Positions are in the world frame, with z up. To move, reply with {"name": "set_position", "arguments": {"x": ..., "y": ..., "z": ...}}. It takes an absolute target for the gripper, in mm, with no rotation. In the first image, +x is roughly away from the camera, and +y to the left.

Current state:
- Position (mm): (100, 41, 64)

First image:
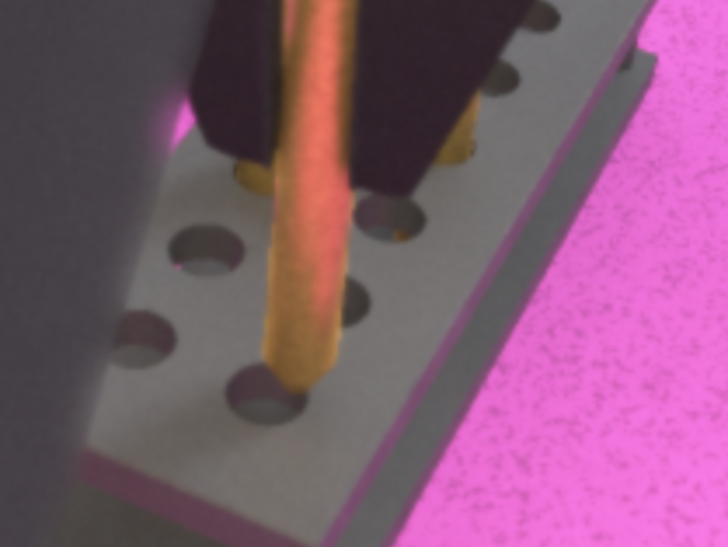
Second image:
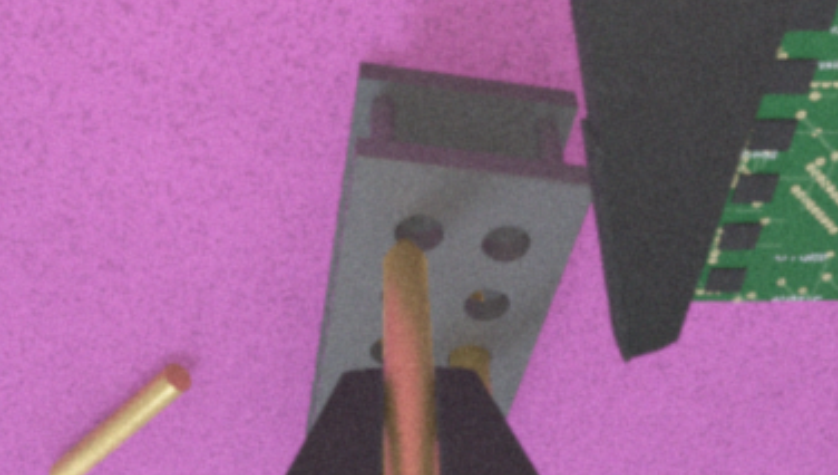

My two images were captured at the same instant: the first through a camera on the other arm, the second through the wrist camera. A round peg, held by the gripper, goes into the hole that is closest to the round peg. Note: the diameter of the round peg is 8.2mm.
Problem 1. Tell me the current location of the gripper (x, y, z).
(100, 41, 64)

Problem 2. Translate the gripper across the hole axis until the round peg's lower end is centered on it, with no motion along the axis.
{"name": "set_position", "arguments": {"x": 98, "y": 44, "z": 64}}

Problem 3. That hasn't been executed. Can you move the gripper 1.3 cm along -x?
{"name": "set_position", "arguments": {"x": 87, "y": 41, "z": 64}}
